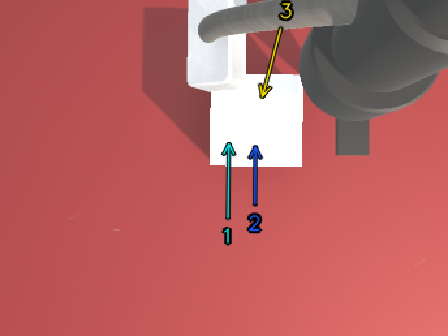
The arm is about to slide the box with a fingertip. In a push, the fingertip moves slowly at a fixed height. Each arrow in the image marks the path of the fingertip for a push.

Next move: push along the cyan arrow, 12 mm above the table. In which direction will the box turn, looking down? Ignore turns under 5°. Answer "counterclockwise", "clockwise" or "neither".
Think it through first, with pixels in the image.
The push goes from [227, 218] to [228, 143].
In the image, it goes mostly up.
The center of mass is at [255, 123].
The push's line passes left of the center of mass.
Pushing up, left of the center of mass, turns it clockwise.
Answer: clockwise
